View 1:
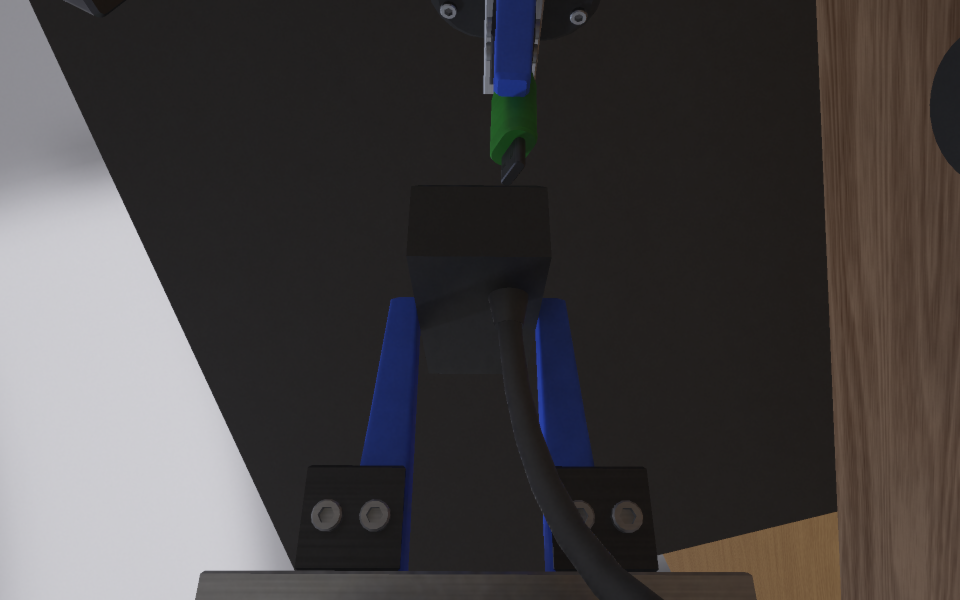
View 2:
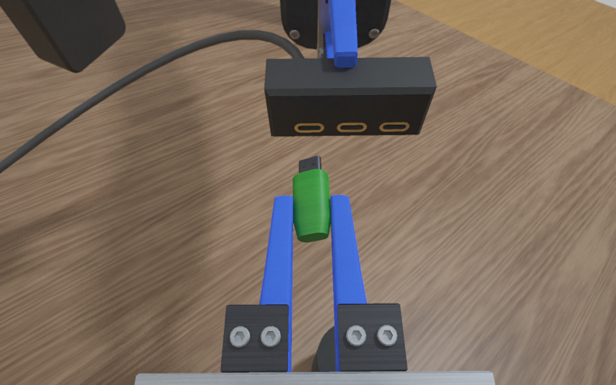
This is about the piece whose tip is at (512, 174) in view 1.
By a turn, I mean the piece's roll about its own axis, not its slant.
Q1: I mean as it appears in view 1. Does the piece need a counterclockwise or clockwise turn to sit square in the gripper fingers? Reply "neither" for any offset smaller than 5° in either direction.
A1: counterclockwise
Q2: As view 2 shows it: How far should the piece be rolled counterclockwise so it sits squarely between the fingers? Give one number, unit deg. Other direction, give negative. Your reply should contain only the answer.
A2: -23
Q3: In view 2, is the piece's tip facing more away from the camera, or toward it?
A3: away
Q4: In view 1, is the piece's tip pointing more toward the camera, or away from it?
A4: toward
